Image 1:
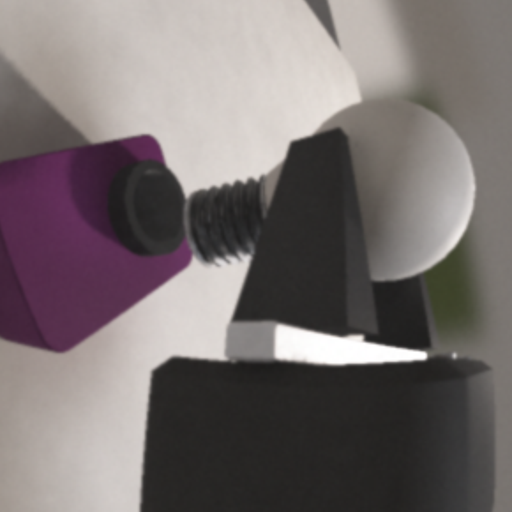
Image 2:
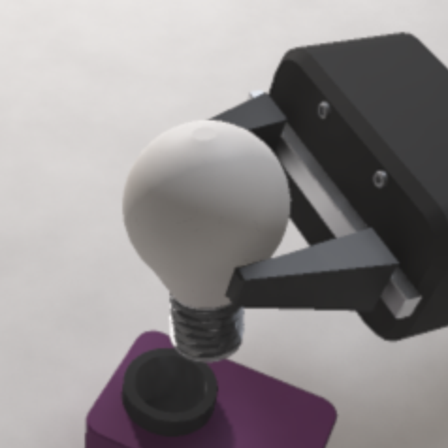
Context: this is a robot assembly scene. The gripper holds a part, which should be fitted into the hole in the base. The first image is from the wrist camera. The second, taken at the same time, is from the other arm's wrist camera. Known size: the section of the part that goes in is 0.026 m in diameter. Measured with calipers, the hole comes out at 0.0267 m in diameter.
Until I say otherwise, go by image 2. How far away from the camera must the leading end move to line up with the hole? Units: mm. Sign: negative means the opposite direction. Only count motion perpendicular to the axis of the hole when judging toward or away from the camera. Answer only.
-7
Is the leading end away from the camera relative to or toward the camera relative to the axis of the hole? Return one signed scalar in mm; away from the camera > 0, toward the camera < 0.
7
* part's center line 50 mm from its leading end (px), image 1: [359, 195]
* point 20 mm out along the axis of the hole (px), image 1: [204, 196]
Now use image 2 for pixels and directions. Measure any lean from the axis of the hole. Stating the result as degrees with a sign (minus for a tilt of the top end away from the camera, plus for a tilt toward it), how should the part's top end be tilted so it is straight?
+4°
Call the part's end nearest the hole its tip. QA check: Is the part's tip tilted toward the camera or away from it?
The tip is tilted 4° toward the camera.
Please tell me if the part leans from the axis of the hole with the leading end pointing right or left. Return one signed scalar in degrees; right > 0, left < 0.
8
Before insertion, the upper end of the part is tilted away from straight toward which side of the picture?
Left
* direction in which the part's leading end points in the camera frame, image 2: [0.08, 0.74, 0.66]
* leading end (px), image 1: [202, 229]
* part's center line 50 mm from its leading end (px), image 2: [205, 224]
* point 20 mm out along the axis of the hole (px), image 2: [176, 347]
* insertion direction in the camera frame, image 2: [-0.06, 0.68, 0.73]
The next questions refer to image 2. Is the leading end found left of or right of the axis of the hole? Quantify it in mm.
right, 10 mm
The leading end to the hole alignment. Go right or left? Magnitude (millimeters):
left, 10 mm
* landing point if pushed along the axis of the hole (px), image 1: [154, 237]
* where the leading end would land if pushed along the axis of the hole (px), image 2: [199, 374]
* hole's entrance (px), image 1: [159, 206]
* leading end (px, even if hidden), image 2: [207, 338]
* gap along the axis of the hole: 20 mm
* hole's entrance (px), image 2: [170, 383]
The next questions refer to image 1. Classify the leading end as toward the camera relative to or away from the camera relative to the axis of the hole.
toward
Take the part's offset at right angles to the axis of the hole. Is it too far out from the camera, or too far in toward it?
Too far in toward the camera, 6 mm.
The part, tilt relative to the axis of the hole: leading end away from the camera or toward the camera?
toward
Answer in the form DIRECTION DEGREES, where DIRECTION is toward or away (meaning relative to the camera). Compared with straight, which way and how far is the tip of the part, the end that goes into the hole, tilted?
toward 9
